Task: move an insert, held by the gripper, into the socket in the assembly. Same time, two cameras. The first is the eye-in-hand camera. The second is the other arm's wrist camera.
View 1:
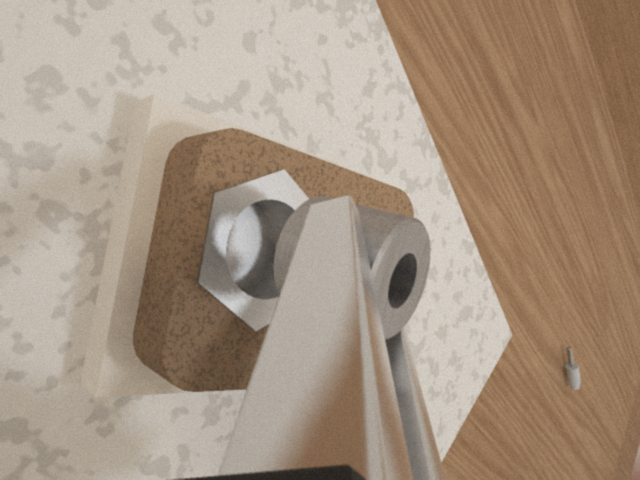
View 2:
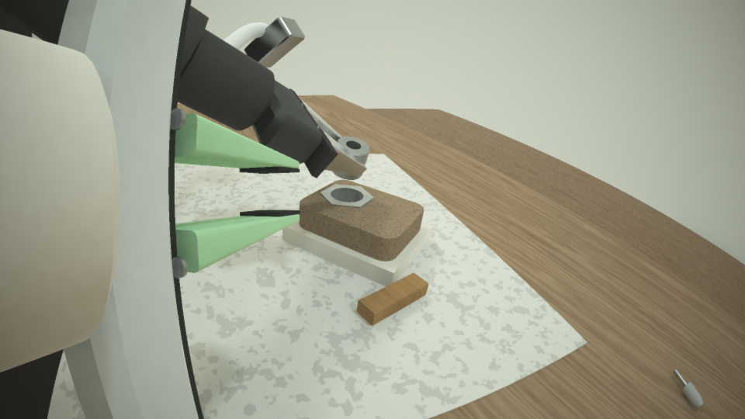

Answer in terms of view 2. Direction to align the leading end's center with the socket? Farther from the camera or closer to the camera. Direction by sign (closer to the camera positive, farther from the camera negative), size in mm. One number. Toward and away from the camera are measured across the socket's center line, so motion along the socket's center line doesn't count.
2.4
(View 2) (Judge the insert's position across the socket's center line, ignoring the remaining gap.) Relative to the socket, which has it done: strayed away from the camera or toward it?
away
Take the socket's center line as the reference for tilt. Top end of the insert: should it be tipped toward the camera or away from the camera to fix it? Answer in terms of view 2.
away
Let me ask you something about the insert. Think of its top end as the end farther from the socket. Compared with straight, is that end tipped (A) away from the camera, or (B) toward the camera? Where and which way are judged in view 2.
B
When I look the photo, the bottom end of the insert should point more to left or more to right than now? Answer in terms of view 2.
right
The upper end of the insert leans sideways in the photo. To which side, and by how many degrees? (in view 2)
Right, 8°
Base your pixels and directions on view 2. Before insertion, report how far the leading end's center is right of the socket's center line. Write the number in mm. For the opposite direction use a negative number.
-2.4
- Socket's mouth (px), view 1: (270, 249)
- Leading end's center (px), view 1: (312, 251)
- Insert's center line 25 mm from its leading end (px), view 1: (398, 279)
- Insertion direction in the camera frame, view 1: [-0.65, -0.07, 0.75]
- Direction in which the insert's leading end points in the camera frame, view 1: [-0.78, -0.24, 0.57]
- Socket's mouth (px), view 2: (347, 194)
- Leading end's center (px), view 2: (346, 169)
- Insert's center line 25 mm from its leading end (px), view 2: (353, 146)
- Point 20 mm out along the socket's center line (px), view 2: (349, 174)
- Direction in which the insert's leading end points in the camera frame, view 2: [-0.26, 0.72, 0.65]
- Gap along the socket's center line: 23.1 mm
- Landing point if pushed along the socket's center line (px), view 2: (344, 193)
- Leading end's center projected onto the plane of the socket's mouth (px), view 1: (261, 244)
